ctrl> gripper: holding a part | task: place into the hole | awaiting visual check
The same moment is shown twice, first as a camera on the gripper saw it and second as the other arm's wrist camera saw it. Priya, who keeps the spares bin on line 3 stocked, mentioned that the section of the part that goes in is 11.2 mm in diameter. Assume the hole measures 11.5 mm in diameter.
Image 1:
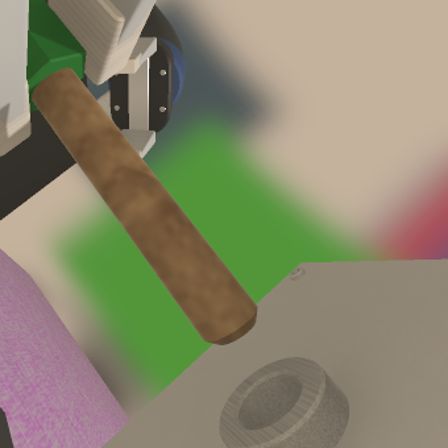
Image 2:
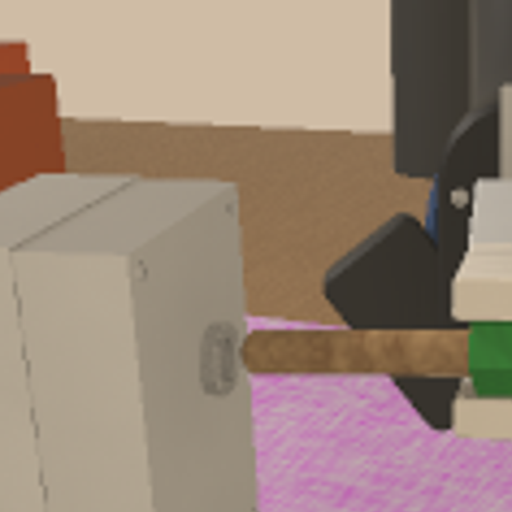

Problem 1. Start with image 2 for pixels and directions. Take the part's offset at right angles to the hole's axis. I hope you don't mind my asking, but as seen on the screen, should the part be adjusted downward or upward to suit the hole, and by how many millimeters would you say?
Downward, 2.1 mm

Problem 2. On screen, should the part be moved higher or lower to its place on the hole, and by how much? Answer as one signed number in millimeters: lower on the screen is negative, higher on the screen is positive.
-2.1 mm

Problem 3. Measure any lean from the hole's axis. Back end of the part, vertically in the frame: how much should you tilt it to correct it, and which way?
3°, down

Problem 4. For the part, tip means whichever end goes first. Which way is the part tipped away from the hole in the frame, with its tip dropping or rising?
dropping

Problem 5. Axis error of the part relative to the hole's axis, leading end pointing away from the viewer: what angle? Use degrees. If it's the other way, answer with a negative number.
4

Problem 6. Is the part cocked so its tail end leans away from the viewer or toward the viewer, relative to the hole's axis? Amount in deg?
Toward, 4°

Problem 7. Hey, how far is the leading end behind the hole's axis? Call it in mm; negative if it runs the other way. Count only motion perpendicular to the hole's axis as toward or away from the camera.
-6.9
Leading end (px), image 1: [236, 331]
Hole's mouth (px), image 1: [267, 398]
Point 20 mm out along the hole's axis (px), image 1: [177, 288]
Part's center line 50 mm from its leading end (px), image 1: [74, 115]
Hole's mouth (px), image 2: [228, 360]
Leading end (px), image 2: [247, 352]
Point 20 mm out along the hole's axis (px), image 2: [303, 364]
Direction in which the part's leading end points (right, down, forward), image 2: [-0.93, -0.02, 0.38]
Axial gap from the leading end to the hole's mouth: 7.5 mm
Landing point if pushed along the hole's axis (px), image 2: [219, 351]
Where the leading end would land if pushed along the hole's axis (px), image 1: [268, 370]
